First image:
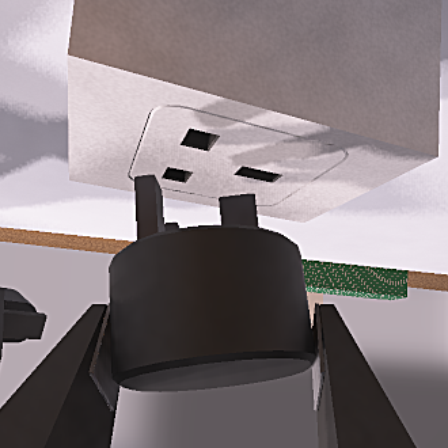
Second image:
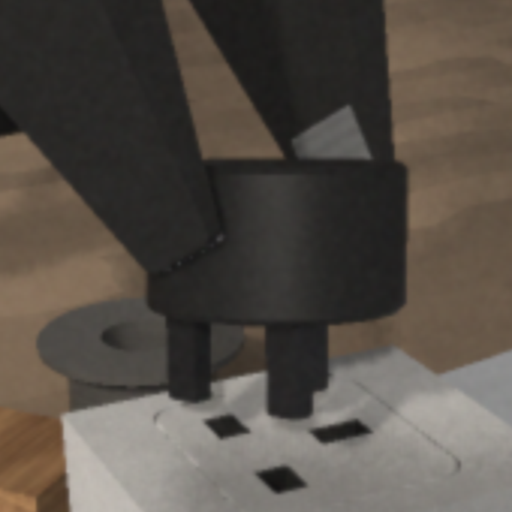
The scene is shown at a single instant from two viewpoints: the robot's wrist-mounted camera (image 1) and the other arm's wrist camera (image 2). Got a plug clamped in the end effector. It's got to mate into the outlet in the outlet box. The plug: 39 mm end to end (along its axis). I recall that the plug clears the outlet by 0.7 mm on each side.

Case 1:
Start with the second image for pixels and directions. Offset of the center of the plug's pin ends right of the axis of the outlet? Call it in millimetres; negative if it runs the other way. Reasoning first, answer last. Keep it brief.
Leading end at (275, 399), outlet at (302, 440)
Gap along the axis ≈ 8.9 mm
Pushed straight in, it lands at (276, 446)
Its miss has a component of 25.9 px left
Scale that way ≈ 5.78 px/mm
Offset = 25.9 / 5.78 = 4.5 mm
Answer: -4.5
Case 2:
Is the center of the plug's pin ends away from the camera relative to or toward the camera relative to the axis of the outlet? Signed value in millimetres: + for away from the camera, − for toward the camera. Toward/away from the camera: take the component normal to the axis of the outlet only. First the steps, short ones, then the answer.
The second image: leading end at (275, 399), outlet at (302, 440)
The first image: leading end at (203, 201), outlet at (228, 168)
Let g be the gap along the axis, d the offset away from the second image's camera, and s the offset to the right in the second image
s ≈ -4.5 mm
In the second image it looks 6.9 mm out along the axis: 0.89 g + 0.45 d = 6.9
In the first image it looks 7.8 mm out along the axis: 0.93 g - 0.27 d + 0.25 s = 7.8
Solving: g = 8.9 mm, d = -2.3 mm
Answer: -2.3
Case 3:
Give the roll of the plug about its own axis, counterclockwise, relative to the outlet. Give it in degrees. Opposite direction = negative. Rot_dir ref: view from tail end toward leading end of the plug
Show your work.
Across its leading end, its midline runs from (214, 389) to (341, 410)
Matched to the outlet, that would run from (240, 385) to (314, 414)
So it's rolled about 23° counterclockwise
Answer: +23
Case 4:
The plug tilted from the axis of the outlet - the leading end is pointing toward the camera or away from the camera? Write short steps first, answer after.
If it were straight, the plug would be seen about 65° from end-on
It's seen about 79° from end-on
Its tail end leans 79 - 65 = 14° away from the camera, so its leading end points toward the camera
Answer: Toward
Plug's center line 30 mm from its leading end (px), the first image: (215, 333)
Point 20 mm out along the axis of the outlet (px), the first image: (221, 253)
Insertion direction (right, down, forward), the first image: [0.06, -0.99, 0.12]
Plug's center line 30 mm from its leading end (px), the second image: (274, 219)
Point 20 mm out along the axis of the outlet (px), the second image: (302, 333)
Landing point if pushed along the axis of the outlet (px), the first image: (206, 163)
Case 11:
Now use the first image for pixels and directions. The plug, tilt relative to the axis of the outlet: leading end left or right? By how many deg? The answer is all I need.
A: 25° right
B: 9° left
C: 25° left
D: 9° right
B
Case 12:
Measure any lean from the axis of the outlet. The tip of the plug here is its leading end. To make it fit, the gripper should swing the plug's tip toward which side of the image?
Right
